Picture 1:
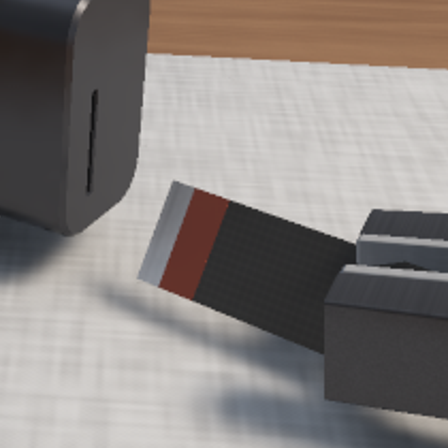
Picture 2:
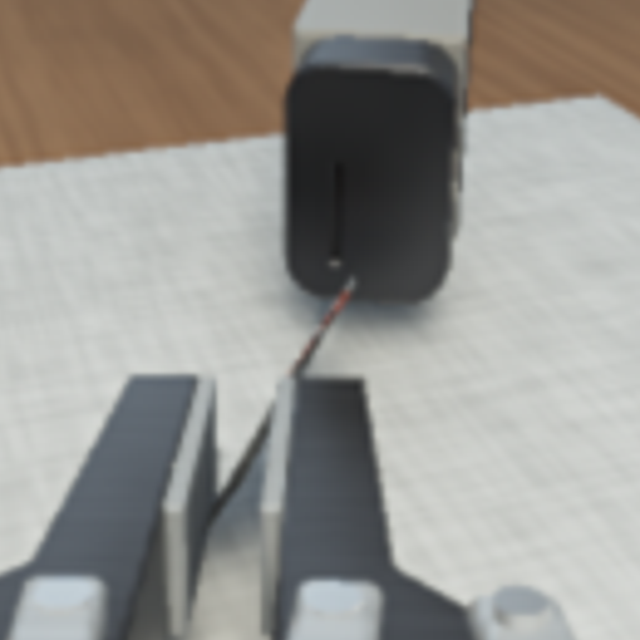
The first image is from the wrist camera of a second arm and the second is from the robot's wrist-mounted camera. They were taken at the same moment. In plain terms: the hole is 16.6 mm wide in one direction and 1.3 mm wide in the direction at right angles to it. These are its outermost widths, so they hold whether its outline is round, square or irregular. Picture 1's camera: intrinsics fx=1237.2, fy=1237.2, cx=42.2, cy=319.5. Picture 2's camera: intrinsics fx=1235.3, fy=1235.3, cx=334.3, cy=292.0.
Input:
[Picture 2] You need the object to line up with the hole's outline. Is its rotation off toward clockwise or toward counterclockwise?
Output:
It's off toward clockwise.
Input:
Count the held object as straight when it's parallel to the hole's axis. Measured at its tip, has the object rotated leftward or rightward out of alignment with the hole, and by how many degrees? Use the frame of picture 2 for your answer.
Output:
Rightward, 8°
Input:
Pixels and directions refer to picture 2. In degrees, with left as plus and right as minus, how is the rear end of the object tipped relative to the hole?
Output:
+8°
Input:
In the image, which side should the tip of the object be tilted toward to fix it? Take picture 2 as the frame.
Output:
Left
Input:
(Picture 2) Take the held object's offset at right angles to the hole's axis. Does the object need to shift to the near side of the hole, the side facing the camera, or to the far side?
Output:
near
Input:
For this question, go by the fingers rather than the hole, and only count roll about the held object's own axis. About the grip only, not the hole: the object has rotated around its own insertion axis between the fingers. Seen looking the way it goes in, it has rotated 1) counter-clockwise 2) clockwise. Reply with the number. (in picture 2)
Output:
2
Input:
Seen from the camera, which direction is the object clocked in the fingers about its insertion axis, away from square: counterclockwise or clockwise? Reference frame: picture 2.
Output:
clockwise
